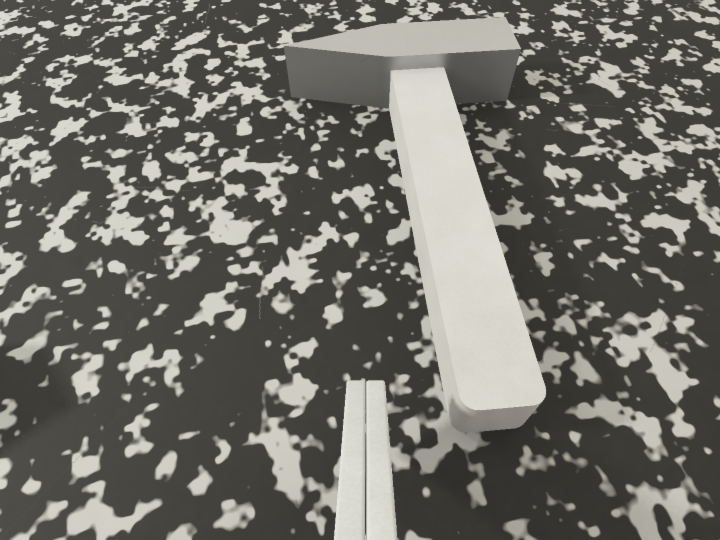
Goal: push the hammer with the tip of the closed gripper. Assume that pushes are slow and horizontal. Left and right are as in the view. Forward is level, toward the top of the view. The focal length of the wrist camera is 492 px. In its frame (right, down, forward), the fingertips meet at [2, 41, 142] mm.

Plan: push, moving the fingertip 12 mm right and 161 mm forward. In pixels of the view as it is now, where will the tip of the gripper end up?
[389, 78]

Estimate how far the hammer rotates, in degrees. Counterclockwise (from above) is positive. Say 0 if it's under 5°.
0

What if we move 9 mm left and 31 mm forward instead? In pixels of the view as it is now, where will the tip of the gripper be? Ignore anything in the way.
[338, 318]

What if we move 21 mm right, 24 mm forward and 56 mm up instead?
[457, 219]
